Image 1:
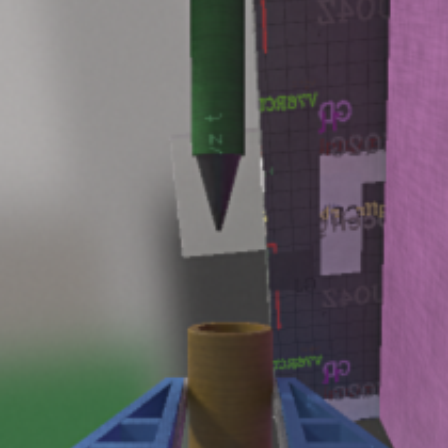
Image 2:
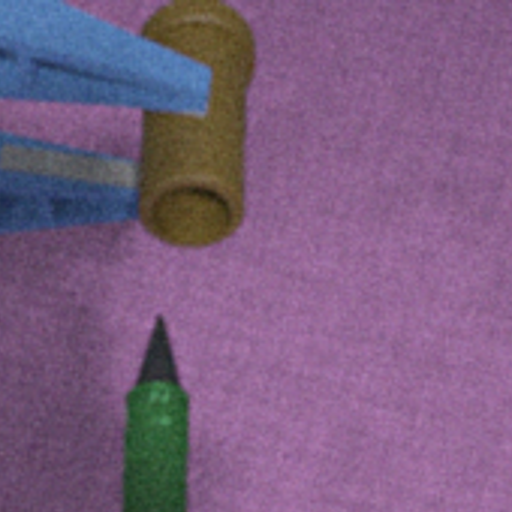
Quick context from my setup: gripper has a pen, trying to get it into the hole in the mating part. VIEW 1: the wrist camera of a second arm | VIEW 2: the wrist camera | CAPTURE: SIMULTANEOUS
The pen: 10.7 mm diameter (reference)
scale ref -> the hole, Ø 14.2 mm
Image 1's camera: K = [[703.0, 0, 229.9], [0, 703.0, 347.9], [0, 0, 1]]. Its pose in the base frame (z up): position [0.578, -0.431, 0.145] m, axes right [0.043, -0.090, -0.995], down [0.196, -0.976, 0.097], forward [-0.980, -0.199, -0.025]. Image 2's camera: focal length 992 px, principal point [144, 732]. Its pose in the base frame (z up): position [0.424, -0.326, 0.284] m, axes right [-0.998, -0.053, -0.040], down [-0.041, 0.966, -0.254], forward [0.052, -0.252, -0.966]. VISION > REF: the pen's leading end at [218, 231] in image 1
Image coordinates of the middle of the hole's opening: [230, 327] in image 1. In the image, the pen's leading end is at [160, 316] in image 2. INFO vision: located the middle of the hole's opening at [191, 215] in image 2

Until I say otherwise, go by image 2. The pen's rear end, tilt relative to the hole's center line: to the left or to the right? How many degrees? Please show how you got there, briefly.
Leading end at [160, 316]
20 mm back along its center line: [156, 427]
If it were straight, that would be at [156, 427]
The difference has a component of 0.0 px to the right
At about 6.09 px/mm, that's 0.0 / 6.09 = 0.0 mm
Its rear end leans asin(0.0 / 20) = 0° that way
Answer: 0°
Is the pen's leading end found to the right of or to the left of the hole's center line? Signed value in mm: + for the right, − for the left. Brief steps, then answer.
Leading end at [160, 316], hole at [191, 215]
Gap along the axis ≈ 20.6 mm
Pushed straight in, it lands at [163, 205]
Its miss has a component of 28.3 px to the left
Scale that way ≈ 5.81 px/mm
Offset = 28.3 / 5.81 = 4.9 mm
Answer: -4.9
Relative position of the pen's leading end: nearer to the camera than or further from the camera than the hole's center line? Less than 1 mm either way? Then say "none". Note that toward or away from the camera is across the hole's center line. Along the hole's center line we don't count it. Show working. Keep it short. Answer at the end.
Image 2: leading end at [160, 316], hole at [191, 215]
Image 1: leading end at [218, 231], hole at [230, 327]
Let g be the gap along the axis, d the offset away from image 2's camera, and s the offset to the right in image 2
s ≈ -4.9 mm
In image 2 it looks 15.0 mm out along the axis: 0.8 g + 0.6 d + 0.01 s = 15.0
In image 1 it looks -2.3 mm across the axis (right is positive): 1.0 d - 0.01 s = -2.3
Solving: g = 20.6 mm, d = -2.3 mm
Answer: Nearer
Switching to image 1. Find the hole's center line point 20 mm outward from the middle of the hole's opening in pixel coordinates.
[230, 233]
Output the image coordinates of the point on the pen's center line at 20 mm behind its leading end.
[218, 129]
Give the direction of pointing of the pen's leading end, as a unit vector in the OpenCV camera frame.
[0.00, 0.98, 0.18]
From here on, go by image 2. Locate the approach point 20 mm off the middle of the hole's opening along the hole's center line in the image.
[188, 321]
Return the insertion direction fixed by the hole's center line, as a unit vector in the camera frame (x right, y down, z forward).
[0.03, -0.99, 0.16]
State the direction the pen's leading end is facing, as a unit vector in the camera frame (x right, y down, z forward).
[0.03, -0.99, 0.17]
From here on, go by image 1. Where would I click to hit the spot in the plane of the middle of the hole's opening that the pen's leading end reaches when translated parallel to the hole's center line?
[219, 331]
